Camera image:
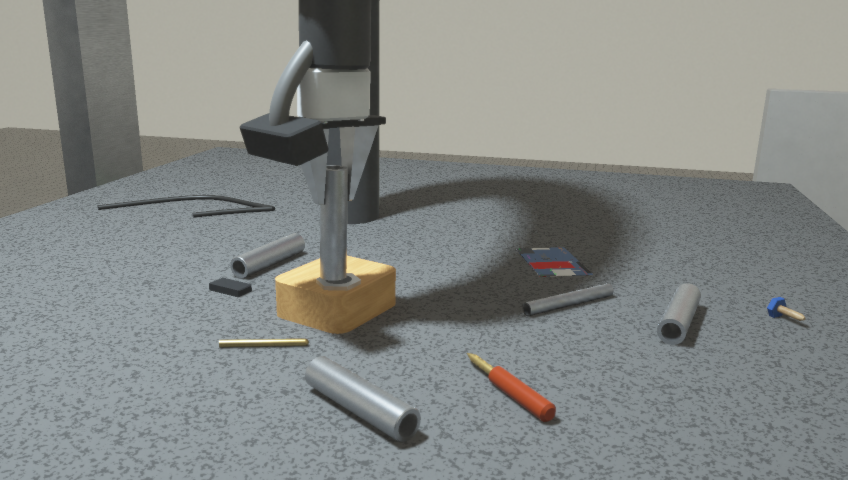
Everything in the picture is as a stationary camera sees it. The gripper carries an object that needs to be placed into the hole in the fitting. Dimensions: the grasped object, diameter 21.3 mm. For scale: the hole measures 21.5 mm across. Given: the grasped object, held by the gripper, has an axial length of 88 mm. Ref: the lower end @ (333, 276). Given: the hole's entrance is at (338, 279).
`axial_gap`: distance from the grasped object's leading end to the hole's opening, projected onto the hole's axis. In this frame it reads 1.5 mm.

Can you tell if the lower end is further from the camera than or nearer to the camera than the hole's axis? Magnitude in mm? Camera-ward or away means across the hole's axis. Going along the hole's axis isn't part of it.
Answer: Hard to tell from this view: probably between 2.0 mm nearer and 8.0 mm further. I'd look again from closer, or from another side.

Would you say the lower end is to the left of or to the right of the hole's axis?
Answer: left

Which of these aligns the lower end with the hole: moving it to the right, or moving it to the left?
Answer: right

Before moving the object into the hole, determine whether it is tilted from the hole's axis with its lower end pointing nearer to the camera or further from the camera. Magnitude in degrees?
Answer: 1° nearer

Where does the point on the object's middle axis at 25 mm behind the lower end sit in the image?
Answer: (333, 246)

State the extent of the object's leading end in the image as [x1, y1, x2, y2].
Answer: [319, 271, 346, 280]

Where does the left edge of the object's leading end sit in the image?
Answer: (319, 276)

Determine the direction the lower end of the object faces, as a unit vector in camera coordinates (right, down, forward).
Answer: [-0.04, 0.96, 0.27]

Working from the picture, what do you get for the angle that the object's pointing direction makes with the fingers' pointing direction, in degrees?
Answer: 0

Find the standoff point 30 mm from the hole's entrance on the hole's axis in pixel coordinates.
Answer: (337, 243)

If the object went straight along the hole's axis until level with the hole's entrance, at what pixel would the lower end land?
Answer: (333, 277)
